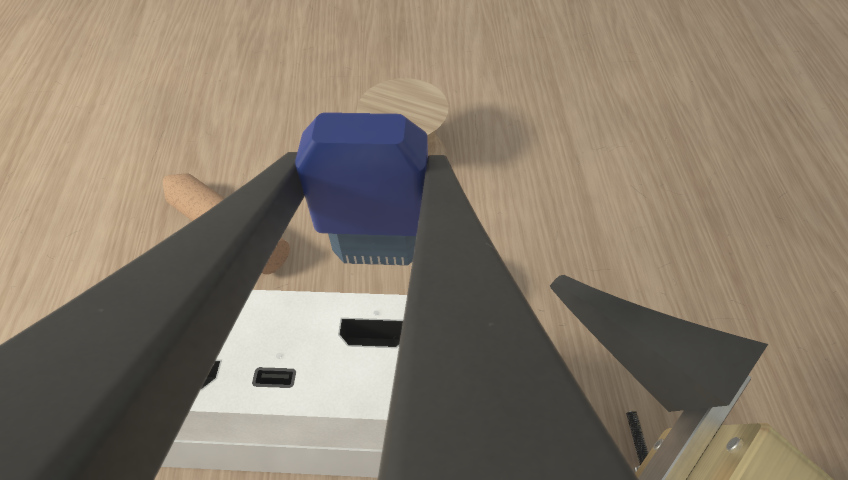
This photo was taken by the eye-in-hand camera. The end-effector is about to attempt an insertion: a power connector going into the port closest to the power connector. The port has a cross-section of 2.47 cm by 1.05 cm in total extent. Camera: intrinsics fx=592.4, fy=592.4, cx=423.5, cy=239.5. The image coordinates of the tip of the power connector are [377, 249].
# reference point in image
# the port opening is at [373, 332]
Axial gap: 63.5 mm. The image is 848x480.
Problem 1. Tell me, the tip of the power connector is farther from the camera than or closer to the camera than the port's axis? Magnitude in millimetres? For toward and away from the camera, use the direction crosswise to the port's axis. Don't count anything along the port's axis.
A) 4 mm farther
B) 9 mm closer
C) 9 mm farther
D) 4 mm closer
B
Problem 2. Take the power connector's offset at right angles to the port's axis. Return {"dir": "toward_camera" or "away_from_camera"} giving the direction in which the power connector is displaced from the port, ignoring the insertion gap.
{"dir": "toward_camera"}
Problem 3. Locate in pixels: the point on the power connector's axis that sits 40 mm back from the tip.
[361, 141]
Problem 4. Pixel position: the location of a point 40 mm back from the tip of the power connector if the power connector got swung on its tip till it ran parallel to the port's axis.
[361, 141]
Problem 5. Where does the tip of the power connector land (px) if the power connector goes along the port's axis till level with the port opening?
[393, 353]
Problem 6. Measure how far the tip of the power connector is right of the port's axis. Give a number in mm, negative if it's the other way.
6
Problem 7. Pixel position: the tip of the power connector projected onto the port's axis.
[352, 226]
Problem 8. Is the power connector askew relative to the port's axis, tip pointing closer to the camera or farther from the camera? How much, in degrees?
0 deg
